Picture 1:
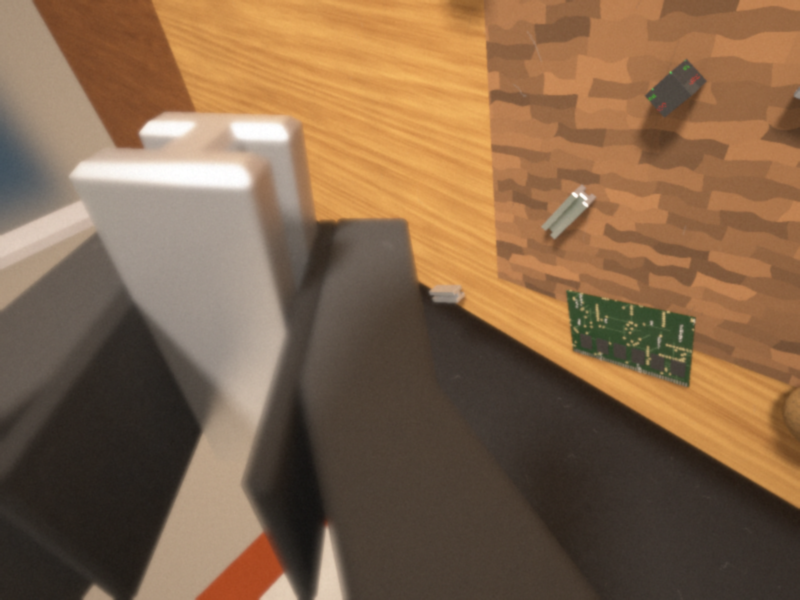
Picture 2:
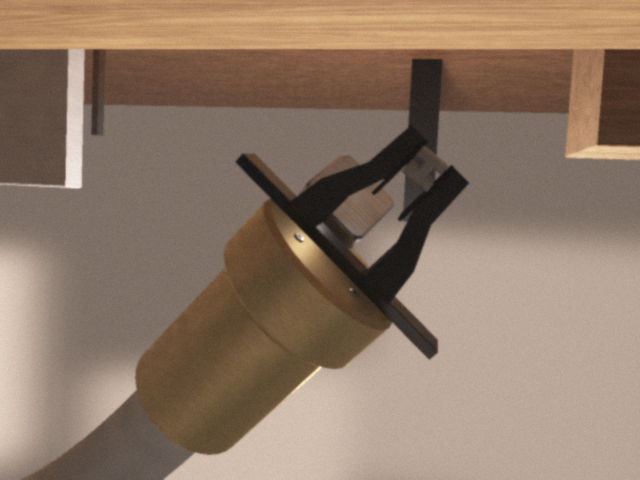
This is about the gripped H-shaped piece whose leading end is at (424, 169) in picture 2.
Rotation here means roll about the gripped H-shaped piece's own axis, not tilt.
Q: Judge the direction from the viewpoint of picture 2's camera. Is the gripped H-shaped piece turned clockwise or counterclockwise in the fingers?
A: Counterclockwise

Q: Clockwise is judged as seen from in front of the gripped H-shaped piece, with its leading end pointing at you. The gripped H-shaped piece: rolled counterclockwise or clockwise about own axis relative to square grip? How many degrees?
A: Counterclockwise, 5°

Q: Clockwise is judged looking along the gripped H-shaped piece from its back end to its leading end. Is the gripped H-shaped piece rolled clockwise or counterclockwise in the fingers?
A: Clockwise

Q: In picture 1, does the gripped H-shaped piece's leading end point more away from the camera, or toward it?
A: Away

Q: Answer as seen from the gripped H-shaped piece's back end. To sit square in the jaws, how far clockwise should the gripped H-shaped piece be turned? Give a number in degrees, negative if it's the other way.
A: -5

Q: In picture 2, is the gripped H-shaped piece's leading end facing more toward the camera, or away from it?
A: Toward
